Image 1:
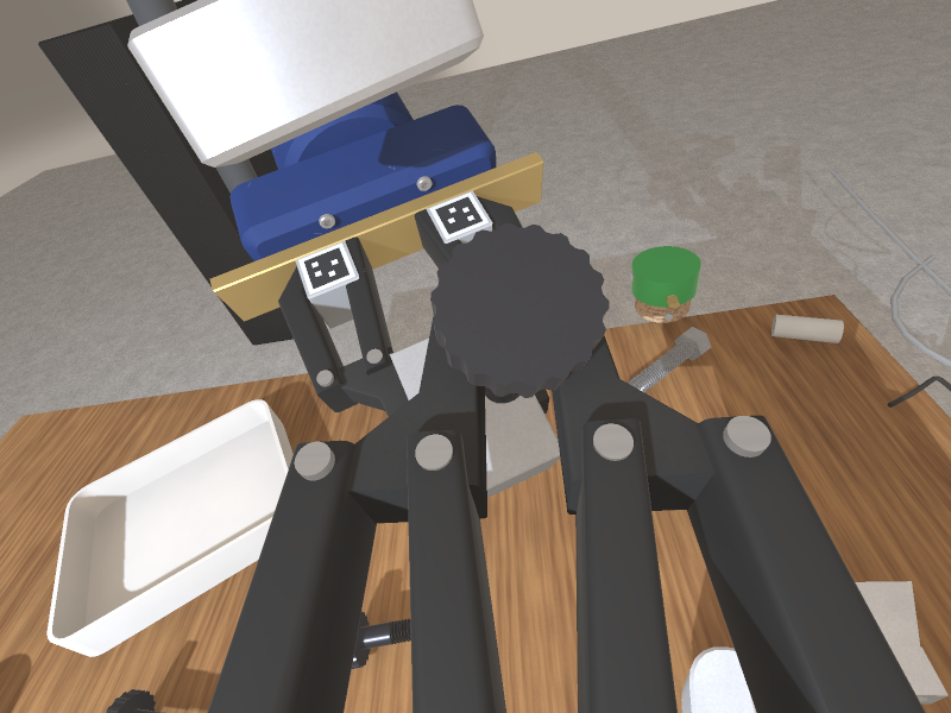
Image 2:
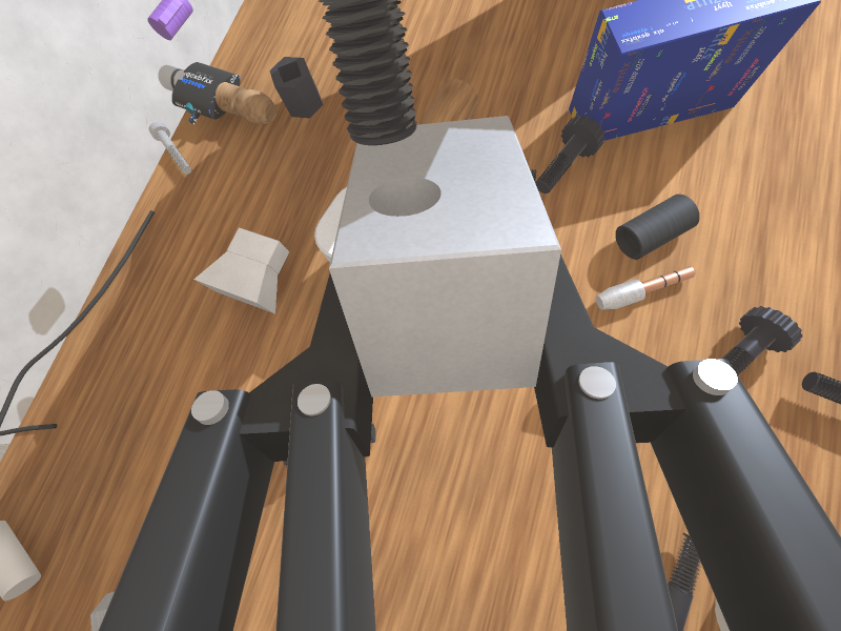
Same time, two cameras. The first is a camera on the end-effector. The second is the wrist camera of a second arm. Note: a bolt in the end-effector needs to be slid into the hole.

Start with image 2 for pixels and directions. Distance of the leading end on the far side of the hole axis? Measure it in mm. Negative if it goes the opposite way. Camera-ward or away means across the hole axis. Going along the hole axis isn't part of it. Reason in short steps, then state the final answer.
Image 2: leading end at (383, 132), hole at (404, 195)
Image 1: leading end at (502, 382), hole at (482, 373)
Let g be the gap along the axis, d the offset away from image 2's camera, and s the offset to the right in image 2
s ≈ -1.7 mm
In image 2 it looks 8.9 mm out along the axis: 0.87 g + 0.5 d + 0.01 s = 8.9
In image 1 it looks -2.2 mm out along the axis: 0.31 g - 0.85 d - 0.43 s = -2.2
Solving: g = 6.8 mm, d = 5.9 mm
Final answer: 5.9

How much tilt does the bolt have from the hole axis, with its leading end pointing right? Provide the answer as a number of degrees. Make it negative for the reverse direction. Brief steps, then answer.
Leading end at (383, 132)
10 mm back along its center line: (369, 50)
If it were straight, that would be at (370, 51)
The difference has a component of 0.6 px left
At about 8.01 px/mm, that's 0.6 / 8.01 = 0.1 mm
Its rear end leans asin(0.1 / 10) = 1° that way, so its leading end points right
Final answer: 1

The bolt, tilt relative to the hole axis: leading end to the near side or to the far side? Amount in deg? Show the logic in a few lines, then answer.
If it were straight, the bolt would be seen about 68° from end-on
It's seen about 71° from end-on
Its rear end leans 71 - 68 = 3° to the far side, so its leading end points to the near side
Final answer: Near side, 3 deg

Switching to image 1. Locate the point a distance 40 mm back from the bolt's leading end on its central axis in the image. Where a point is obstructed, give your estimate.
(517, 312)

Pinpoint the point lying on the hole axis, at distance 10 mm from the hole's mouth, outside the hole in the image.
(481, 360)

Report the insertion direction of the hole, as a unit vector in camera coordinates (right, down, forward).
[0.03, 0.34, 0.94]

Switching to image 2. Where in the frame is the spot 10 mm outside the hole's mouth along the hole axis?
(394, 124)

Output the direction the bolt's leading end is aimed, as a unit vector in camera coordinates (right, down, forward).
[0.11, 0.72, 0.68]

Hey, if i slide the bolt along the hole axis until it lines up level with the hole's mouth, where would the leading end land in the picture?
(390, 177)

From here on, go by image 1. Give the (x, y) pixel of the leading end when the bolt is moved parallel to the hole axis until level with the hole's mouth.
(501, 391)

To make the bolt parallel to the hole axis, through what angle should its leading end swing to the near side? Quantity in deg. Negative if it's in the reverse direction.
2

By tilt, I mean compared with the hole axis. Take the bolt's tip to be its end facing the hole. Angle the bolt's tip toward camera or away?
toward
